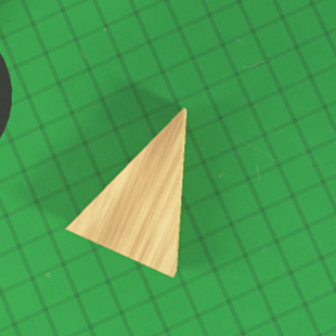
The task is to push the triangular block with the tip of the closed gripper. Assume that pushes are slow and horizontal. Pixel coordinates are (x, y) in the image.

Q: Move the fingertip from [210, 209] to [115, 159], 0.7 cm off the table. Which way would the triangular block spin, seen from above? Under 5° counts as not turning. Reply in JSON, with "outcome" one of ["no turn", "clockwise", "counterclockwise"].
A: {"outcome": "counterclockwise"}
